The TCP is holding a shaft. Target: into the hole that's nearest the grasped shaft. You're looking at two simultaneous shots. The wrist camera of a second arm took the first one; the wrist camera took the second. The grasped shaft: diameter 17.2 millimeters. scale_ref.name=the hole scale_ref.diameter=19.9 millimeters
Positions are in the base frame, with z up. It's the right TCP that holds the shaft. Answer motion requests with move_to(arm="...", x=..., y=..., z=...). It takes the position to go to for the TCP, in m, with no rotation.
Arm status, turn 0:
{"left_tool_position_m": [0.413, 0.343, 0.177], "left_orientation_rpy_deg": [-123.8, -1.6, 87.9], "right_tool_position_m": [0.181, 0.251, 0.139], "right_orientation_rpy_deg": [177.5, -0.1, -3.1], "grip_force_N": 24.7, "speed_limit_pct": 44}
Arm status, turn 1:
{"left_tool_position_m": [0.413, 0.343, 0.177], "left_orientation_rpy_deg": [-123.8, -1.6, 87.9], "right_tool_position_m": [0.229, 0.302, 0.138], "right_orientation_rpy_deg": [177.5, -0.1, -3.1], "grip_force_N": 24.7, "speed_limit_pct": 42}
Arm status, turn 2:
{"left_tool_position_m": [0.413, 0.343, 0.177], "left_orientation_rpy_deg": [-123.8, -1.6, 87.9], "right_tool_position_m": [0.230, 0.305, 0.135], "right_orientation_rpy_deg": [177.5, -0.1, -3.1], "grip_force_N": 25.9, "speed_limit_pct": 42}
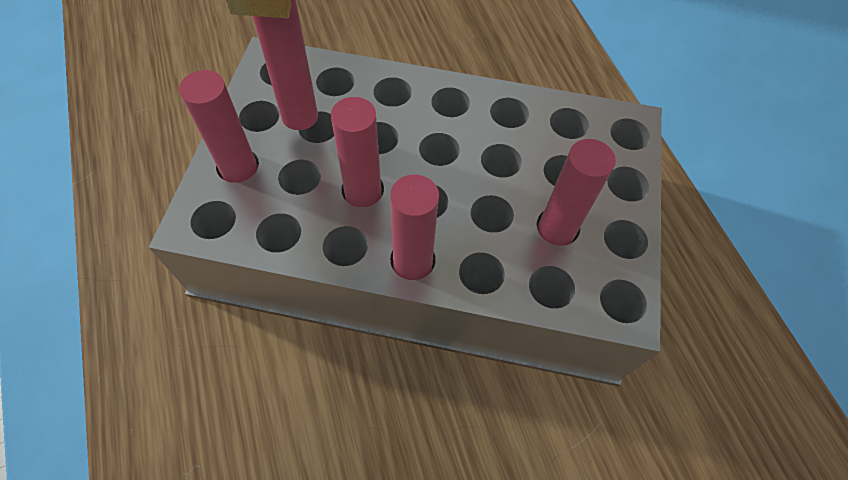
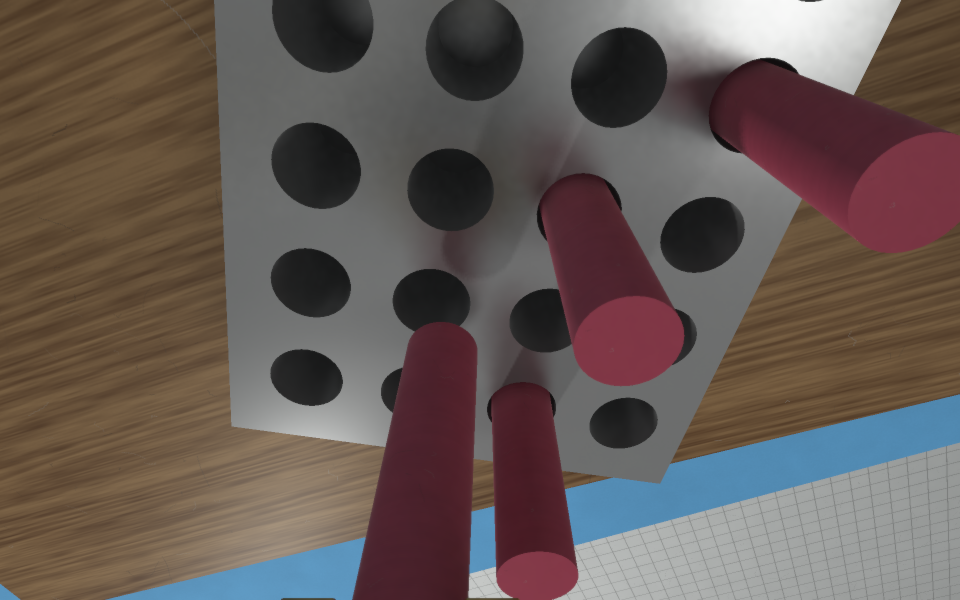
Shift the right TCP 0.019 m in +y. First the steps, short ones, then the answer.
Now at [0.230, 0.305, 0.135]
Move by [0.000, 0.019, 0.000]
x: 0.230 + 0.000 = 0.230
y: 0.305 + 0.019 = 0.324
z: 0.135 + 0.000 = 0.135
Answer: move_to(arm="right", x=0.230, y=0.324, z=0.135)
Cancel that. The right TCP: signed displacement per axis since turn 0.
[0.049, 0.054, -0.004]
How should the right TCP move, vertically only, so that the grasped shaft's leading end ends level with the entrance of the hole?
move_to(arm="right", x=0.230, y=0.305, z=0.124)
